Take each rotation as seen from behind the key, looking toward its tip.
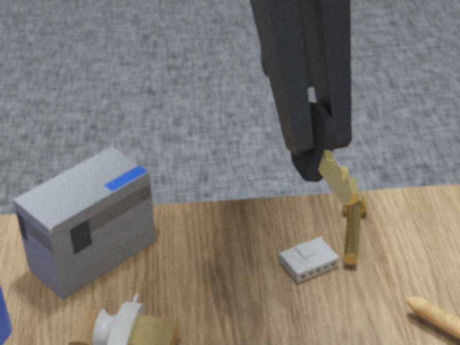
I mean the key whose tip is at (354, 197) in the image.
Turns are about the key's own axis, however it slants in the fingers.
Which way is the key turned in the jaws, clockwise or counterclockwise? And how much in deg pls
17° counterclockwise
